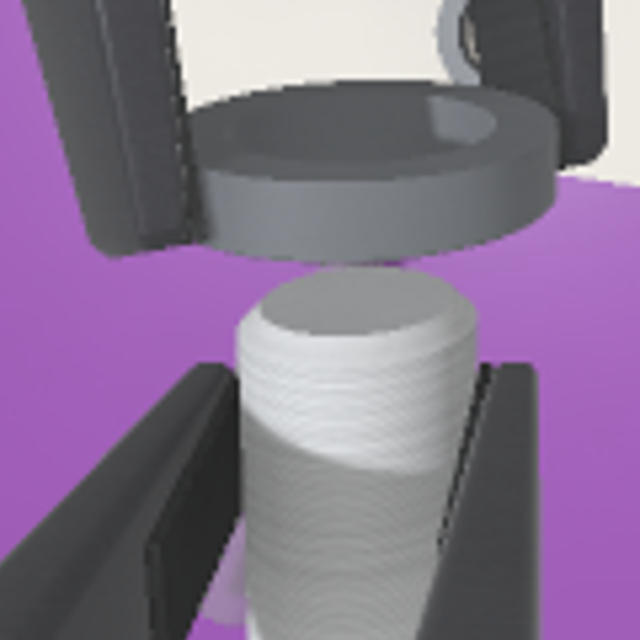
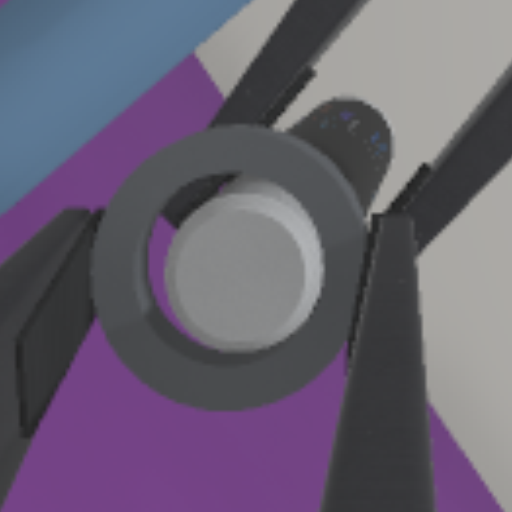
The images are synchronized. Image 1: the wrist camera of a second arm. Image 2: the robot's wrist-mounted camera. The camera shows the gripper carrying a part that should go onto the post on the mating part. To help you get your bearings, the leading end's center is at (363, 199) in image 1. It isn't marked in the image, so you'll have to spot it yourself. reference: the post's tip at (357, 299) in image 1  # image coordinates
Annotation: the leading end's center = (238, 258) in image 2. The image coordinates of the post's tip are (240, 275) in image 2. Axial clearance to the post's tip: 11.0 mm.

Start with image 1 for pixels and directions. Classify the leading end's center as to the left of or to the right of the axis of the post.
Right
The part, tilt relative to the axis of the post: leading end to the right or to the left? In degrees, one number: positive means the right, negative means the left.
-1
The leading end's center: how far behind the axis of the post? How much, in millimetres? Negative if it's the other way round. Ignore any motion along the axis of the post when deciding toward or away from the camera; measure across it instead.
-5
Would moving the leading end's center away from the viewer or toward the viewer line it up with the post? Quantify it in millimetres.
5 mm away
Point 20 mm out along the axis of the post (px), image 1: (352, 87)
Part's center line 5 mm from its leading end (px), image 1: (363, 144)
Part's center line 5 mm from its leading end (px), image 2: (231, 266)
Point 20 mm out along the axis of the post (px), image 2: (211, 311)
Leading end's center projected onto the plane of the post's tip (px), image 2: (253, 241)
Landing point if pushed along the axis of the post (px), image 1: (366, 318)
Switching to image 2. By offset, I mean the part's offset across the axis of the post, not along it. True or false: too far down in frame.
False
